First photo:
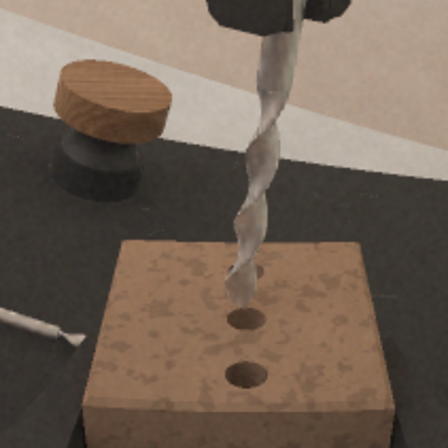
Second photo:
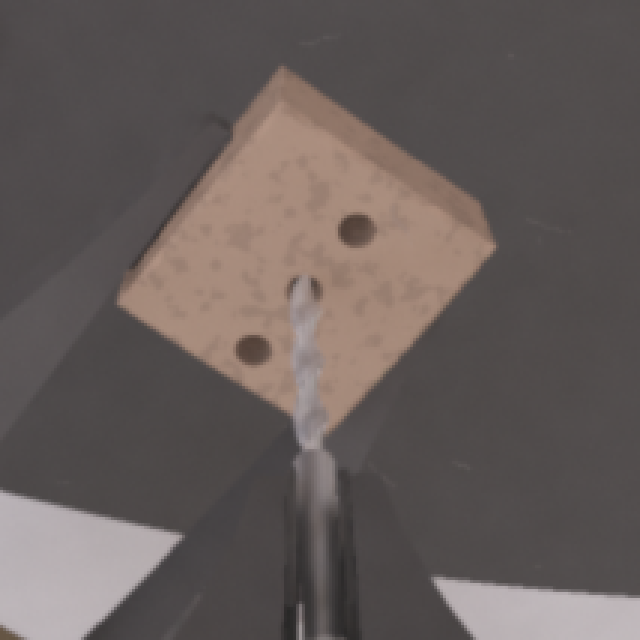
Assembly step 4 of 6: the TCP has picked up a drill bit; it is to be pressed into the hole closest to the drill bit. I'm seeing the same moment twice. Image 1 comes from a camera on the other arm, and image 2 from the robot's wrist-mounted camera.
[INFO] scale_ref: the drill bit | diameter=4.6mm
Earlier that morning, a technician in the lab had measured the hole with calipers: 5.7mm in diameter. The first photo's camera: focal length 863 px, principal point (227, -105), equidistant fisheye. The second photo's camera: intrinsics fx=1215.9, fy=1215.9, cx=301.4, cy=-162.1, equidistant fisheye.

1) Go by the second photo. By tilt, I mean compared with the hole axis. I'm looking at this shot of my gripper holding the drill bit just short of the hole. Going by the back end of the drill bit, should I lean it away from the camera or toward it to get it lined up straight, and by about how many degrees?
Toward the camera, 10°
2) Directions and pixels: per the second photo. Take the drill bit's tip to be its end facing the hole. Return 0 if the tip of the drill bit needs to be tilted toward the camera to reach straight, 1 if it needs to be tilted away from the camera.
1
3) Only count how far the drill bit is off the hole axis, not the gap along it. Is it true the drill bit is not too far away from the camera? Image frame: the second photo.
Yes
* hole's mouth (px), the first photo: (246, 318)
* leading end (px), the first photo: (237, 299)
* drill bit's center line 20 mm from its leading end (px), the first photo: (256, 192)
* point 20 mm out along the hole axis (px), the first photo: (248, 202)
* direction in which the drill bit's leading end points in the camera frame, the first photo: [-0.12, 0.95, 0.28]
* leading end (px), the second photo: (304, 286)
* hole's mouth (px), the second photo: (304, 292)
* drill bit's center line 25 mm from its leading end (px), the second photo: (310, 398)
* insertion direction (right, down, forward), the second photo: [-0.01, -0.10, 0.99]
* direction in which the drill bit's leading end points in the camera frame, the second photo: [-0.03, -0.27, 0.96]
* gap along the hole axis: 0.0023 m
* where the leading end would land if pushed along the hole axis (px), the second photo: (304, 279)
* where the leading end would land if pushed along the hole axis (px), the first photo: (237, 311)
